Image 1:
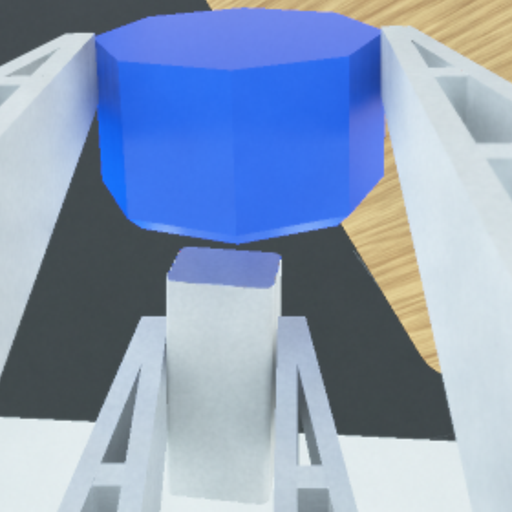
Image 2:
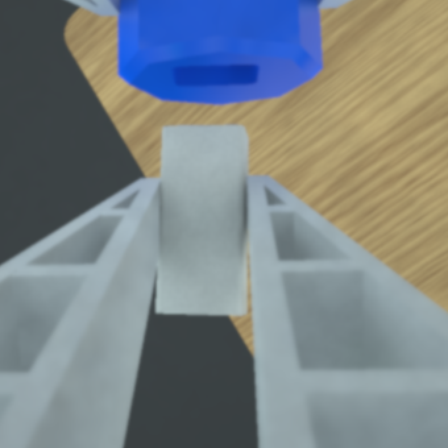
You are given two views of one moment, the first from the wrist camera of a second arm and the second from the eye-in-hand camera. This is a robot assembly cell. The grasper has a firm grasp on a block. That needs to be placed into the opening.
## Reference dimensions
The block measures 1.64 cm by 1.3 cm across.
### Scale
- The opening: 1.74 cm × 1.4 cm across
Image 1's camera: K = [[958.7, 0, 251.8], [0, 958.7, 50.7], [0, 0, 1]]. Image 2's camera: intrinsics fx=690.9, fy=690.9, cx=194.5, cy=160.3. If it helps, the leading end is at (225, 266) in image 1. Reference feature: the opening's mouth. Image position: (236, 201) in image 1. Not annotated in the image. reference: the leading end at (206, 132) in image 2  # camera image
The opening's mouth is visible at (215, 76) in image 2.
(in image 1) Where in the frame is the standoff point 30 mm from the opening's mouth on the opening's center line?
(242, 381)
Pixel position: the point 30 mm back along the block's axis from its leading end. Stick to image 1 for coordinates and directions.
(223, 440)
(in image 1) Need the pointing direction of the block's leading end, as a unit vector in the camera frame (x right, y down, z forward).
[0.02, -0.98, -0.20]
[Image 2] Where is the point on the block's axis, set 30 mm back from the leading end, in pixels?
(203, 282)
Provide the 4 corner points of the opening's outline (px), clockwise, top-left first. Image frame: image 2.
(170, 66), (260, 63), (256, 84), (175, 86)
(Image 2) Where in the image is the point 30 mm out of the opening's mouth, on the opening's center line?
(219, 222)
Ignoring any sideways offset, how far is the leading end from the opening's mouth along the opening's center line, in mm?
11.4 mm
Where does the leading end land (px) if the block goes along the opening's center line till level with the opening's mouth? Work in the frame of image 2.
(205, 79)
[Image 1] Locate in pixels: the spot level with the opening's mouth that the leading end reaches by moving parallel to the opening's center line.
(222, 196)
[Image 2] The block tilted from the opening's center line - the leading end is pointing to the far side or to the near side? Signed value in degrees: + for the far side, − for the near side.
1
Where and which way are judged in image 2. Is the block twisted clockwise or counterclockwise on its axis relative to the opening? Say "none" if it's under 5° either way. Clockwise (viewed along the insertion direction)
Counterclockwise
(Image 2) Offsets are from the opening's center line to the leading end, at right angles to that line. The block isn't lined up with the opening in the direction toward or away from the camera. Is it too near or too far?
Too far
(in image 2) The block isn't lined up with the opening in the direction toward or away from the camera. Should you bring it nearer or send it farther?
Nearer
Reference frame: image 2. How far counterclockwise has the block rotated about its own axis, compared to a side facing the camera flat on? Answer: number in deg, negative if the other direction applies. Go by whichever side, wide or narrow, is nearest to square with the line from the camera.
8
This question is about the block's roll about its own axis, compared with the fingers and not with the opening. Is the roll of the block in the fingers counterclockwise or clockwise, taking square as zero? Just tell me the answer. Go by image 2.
Counterclockwise
